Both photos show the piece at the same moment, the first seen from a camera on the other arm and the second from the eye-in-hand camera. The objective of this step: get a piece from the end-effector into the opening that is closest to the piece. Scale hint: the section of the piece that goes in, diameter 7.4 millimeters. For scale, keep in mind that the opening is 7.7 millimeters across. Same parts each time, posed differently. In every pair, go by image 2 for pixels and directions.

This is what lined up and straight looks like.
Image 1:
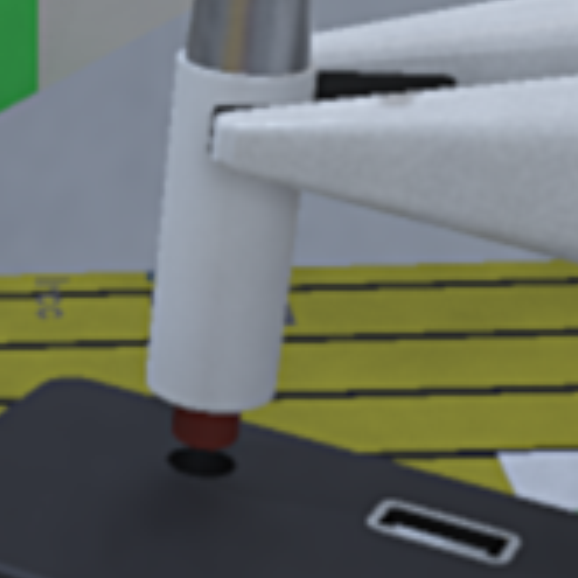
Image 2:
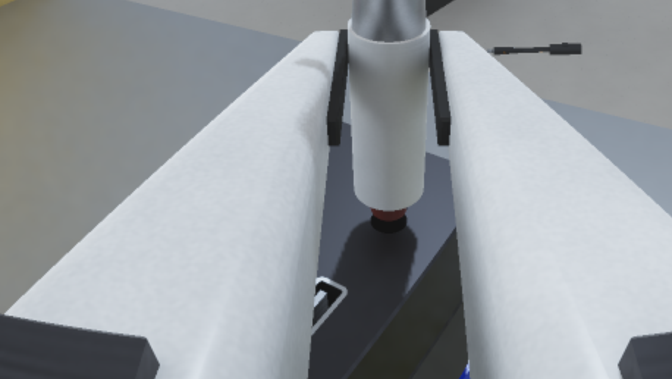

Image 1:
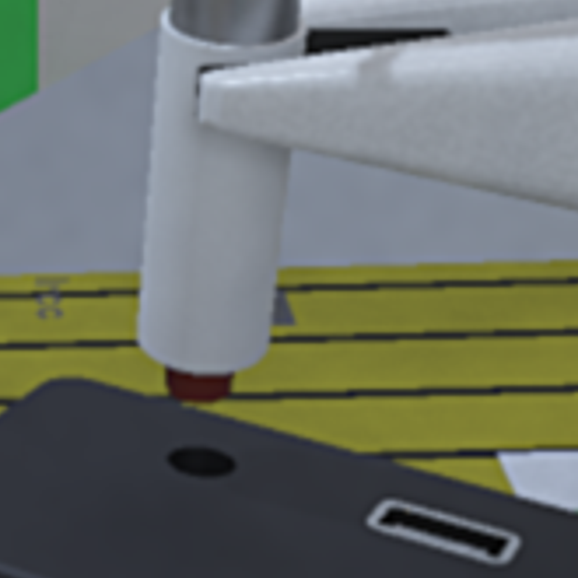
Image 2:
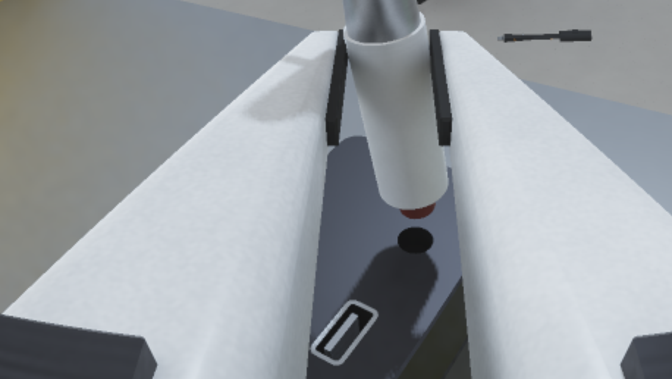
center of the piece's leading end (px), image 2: (417, 207)
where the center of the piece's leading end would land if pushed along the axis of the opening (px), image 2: (417, 235)
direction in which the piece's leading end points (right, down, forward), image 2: [0.16, 0.85, 0.50]

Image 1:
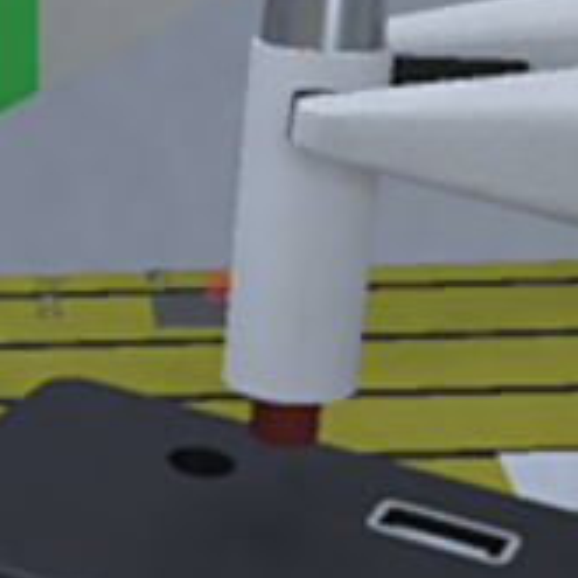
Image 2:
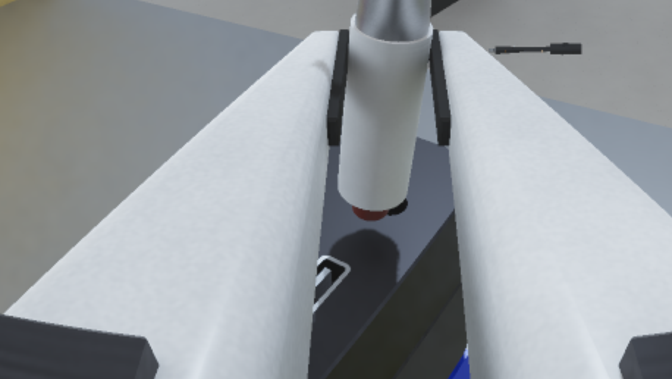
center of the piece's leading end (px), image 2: (370, 209)
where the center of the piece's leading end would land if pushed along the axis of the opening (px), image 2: (370, 228)
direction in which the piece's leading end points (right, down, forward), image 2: [-0.10, 0.86, 0.50]
